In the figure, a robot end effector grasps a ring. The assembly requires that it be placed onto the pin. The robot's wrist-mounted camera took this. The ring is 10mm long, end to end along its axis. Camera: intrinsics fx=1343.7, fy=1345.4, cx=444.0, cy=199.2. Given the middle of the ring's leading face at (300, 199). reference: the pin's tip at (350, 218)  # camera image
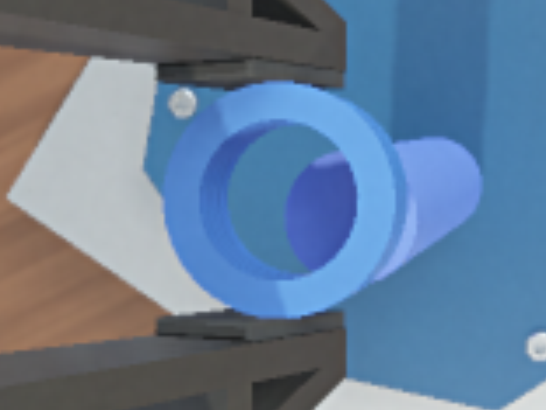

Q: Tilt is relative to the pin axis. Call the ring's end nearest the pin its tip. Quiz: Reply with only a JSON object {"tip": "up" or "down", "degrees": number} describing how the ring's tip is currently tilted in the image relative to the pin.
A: {"tip": "down", "degrees": 3}
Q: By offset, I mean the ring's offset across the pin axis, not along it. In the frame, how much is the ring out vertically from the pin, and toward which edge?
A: 2.0 mm, toward the top edge
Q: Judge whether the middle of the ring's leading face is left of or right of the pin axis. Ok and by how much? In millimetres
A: 4.7 mm left
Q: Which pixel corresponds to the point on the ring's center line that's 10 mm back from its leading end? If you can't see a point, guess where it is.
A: (279, 200)
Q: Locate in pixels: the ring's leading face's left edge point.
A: (193, 198)
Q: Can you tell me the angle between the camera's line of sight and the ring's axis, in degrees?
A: 11
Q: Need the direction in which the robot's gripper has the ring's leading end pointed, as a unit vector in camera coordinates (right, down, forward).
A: [0.09, -0.01, 1.00]
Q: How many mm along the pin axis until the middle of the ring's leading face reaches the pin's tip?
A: Can't tell exactly from nearly end-on: about 0 to 8 mm. A side view would help.
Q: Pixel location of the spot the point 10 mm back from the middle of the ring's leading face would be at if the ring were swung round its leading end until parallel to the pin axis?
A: (274, 206)
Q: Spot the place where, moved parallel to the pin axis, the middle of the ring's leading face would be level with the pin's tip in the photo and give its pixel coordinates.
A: (304, 198)
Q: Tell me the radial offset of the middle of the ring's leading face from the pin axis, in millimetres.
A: 5.1
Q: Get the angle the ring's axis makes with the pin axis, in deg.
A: 4
